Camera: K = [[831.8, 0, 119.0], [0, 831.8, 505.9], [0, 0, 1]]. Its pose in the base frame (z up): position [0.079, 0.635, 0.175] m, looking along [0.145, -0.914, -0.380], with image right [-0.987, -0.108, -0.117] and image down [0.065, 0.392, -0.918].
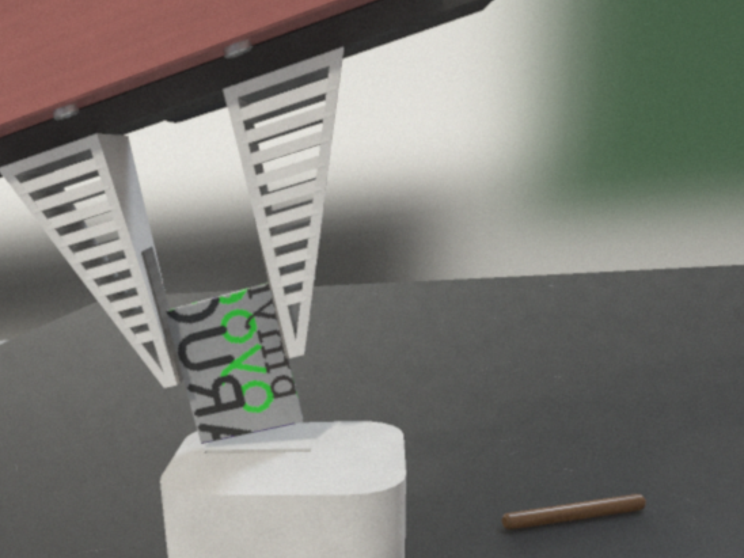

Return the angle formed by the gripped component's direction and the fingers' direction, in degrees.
0°

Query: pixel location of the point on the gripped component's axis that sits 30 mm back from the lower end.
[219, 305]

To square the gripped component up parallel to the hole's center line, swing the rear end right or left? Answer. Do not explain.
right

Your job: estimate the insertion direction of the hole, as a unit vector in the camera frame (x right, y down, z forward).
[0.12, 0.92, 0.38]

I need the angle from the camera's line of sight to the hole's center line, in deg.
71°

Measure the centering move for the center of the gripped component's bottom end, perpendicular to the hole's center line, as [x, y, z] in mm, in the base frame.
[-0.9, 3.9, 0.0]

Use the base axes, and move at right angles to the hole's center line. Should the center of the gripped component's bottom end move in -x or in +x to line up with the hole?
-x

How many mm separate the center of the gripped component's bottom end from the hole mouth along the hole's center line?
3.3 mm

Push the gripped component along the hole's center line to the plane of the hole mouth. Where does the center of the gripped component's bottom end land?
[252, 445]

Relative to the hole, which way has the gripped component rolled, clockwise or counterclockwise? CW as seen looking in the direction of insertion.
counterclockwise

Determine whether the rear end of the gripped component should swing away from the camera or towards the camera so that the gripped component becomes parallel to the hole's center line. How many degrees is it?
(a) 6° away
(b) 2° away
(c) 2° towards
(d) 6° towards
c

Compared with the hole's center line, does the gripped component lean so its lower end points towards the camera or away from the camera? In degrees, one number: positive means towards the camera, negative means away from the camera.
+2

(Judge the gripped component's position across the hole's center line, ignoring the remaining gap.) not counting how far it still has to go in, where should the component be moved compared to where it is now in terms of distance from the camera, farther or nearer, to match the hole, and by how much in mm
nearer, 3.9 mm

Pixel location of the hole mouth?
[256, 451]

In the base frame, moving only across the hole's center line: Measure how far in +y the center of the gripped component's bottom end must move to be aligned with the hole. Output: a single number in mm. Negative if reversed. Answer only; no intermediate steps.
+3.9

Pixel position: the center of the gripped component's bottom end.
[251, 432]

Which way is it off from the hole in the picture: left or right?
Left

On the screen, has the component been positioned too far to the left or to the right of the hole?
It has been positioned too far to the left.

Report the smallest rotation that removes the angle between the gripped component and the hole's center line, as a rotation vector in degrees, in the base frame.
[-2, -10, 0]
